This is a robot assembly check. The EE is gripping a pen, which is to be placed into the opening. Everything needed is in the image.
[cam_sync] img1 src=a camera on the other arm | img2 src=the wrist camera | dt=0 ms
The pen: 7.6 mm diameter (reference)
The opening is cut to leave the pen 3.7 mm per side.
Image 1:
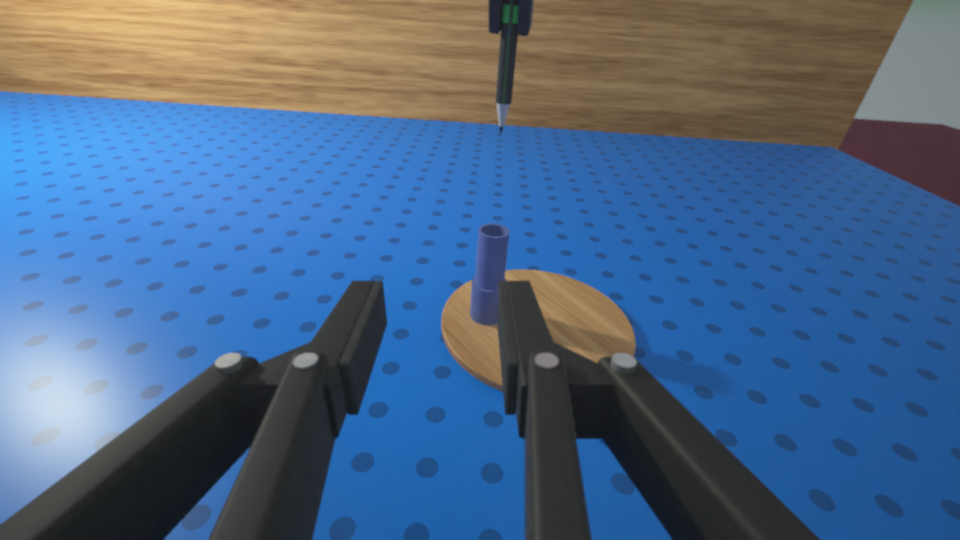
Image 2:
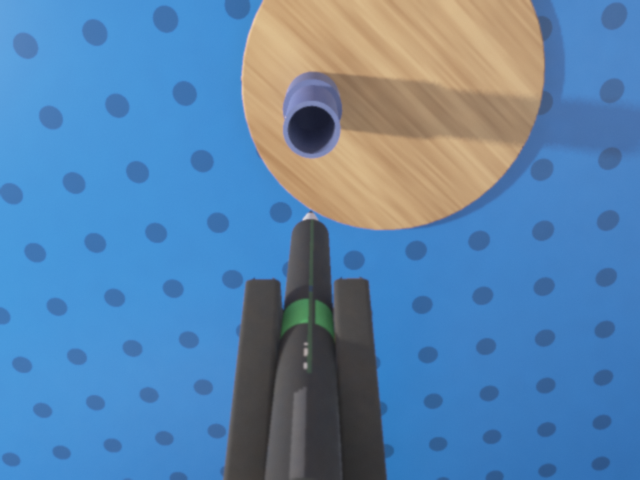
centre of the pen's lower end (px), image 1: (500, 133)
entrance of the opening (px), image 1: (494, 230)
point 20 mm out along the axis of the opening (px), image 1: (496, 197)
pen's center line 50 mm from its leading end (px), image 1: (510, 15)
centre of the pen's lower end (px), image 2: (310, 212)
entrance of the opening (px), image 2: (311, 130)
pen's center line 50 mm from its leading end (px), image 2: (307, 331)
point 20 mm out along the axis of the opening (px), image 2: (311, 145)
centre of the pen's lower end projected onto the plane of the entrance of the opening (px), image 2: (312, 150)
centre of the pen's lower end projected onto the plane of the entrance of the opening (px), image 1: (492, 235)
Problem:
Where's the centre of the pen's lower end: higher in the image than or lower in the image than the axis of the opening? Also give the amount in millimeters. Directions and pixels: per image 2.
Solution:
lower, 7 mm
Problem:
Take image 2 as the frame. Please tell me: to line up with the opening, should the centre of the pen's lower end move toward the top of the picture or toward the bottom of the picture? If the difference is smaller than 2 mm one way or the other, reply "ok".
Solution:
up
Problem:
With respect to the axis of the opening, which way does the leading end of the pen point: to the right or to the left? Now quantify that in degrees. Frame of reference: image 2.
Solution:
0°
